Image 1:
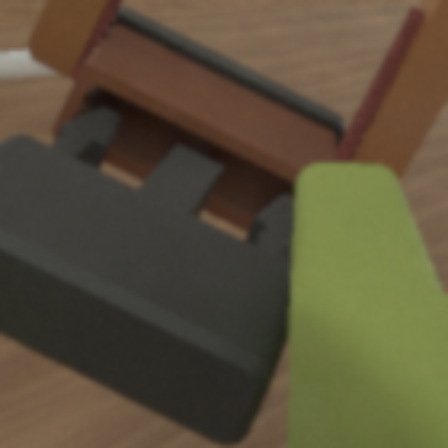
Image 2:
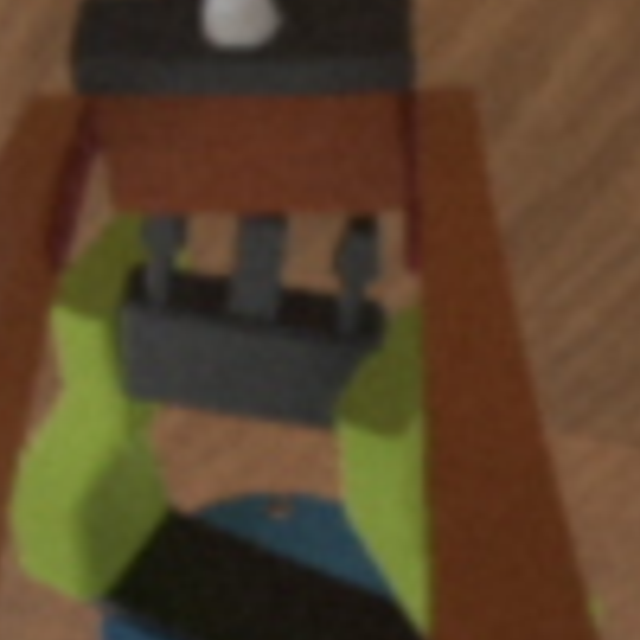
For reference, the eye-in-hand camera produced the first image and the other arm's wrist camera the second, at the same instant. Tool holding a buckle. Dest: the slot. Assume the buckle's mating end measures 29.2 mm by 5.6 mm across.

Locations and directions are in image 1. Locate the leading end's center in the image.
(192, 175)
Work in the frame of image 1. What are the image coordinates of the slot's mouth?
(194, 162)
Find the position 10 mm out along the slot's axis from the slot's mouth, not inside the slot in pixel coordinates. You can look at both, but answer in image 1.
(184, 196)
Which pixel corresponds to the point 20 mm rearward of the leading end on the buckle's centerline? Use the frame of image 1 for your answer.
(140, 240)
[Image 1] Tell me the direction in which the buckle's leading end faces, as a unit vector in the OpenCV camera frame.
[0.17, -0.13, 0.98]
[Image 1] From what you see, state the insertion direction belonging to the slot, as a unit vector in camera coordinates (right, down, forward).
[0.02, -0.19, 0.98]
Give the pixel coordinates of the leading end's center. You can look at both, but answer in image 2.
(264, 203)
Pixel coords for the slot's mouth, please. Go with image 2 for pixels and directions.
(259, 184)
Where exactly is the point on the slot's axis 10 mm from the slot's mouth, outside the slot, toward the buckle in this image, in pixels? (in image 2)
(267, 243)
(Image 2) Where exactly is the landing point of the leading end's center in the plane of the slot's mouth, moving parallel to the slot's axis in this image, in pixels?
(262, 183)
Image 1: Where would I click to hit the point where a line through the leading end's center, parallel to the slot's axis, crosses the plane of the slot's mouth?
(195, 164)
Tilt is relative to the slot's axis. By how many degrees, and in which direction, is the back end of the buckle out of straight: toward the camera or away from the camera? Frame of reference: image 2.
2°, away from the camera
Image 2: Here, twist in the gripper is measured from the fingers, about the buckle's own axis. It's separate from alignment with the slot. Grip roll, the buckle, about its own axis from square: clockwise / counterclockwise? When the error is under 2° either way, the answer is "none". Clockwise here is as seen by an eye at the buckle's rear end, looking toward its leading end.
Clockwise
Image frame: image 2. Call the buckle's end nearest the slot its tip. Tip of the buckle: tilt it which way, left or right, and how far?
9° to the left
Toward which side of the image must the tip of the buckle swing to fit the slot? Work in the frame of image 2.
Left
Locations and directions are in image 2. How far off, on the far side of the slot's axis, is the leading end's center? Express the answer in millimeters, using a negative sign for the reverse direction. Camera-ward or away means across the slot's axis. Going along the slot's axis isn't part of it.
+0.1
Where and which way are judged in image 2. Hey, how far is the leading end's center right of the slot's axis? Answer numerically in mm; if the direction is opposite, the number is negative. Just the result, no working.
+0.3
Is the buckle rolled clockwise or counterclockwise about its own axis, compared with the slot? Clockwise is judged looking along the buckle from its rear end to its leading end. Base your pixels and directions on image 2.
Counterclockwise
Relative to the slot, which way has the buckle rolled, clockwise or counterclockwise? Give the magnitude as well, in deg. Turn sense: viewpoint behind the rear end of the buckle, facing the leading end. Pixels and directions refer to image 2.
4° counterclockwise
